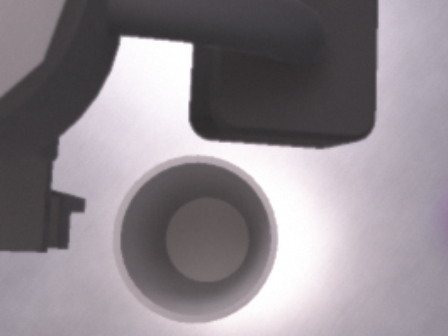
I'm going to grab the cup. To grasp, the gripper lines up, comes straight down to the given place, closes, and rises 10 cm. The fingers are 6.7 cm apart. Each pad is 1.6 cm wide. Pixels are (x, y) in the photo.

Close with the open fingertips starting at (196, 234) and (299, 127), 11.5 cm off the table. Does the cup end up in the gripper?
No
